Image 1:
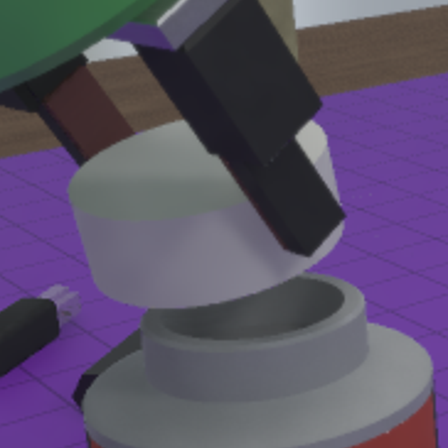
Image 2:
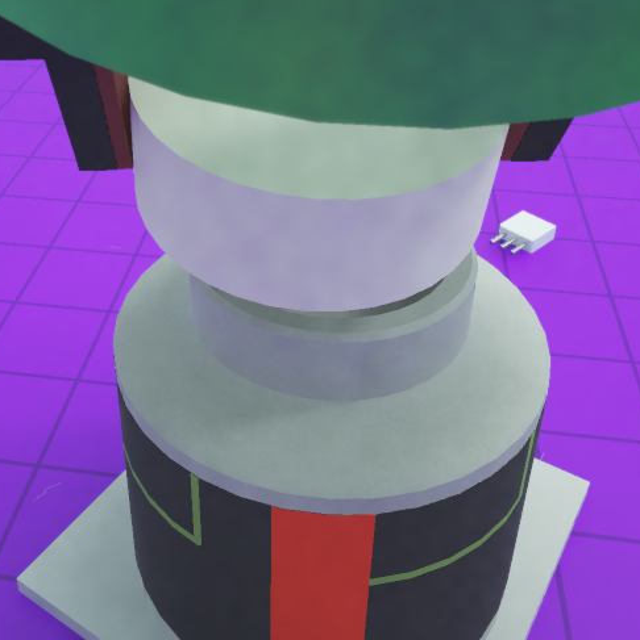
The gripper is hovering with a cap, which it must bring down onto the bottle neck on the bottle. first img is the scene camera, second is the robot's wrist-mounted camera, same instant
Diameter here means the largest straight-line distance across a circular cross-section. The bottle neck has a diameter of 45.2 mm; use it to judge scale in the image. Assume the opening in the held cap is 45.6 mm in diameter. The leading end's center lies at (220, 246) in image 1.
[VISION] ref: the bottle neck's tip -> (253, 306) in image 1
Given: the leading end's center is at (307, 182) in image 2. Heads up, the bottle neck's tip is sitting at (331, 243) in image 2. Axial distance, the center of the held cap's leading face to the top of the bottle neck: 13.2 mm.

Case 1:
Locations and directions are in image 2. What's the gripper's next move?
Swing the cap's upper end 3° left and 10° farther from the camera, pivoting on its leading end. Move the cap 3.8 mm right and 3.8 mm farther from the camera. Then slide it straight on.
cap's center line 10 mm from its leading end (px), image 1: (209, 202)
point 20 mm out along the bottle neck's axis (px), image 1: (243, 213)
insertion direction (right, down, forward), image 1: [0.03, 0.96, 0.29]
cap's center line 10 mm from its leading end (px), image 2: (313, 127)
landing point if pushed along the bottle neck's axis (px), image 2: (305, 256)
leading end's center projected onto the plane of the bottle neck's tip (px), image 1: (227, 306)
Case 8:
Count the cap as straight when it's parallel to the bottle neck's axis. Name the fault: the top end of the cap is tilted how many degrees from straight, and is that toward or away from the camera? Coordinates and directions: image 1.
8 degrees toward the camera
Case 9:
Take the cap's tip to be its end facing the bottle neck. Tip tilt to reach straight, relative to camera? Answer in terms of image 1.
8° toward the camera.
